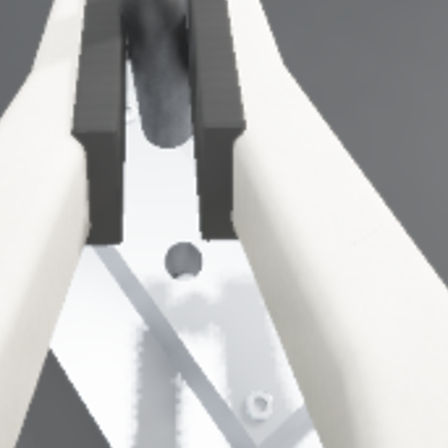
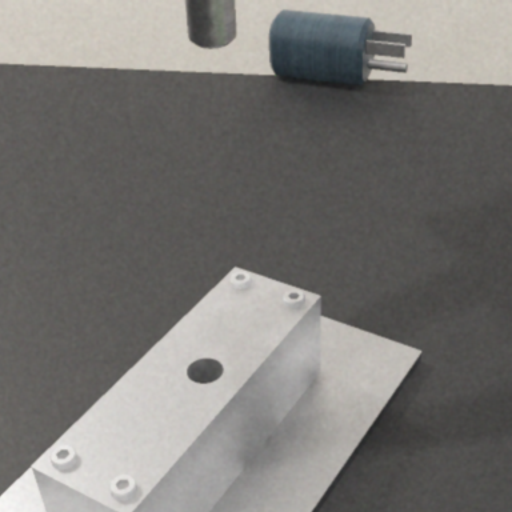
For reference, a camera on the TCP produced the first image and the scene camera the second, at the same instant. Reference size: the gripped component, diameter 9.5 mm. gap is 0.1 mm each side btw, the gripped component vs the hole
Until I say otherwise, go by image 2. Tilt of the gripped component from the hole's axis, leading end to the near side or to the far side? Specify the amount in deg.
Far side, 3.5 degrees
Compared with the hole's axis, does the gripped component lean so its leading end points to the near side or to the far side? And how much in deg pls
Far side, 3.5 degrees
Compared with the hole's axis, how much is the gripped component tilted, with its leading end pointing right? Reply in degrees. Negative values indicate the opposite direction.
-0.6
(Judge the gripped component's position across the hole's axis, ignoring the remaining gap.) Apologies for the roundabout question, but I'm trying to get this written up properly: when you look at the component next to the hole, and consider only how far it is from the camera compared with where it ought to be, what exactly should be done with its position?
Move it farther from the camera
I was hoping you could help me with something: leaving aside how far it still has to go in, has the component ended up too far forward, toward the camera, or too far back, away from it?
forward
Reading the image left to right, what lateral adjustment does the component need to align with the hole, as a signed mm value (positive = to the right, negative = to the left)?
-9.3 mm
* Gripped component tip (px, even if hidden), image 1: (168, 126)
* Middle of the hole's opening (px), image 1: (183, 261)
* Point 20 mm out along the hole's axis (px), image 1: (184, 229)
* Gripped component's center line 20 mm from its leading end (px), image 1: (160, 66)
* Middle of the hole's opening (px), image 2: (205, 370)
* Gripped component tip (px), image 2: (212, 40)
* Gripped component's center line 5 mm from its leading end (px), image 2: (211, 15)
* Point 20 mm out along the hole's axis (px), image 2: (197, 311)
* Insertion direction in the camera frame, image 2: [0.05, 0.77, 0.64]
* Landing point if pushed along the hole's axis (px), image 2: (241, 369)
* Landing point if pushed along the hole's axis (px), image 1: (170, 298)
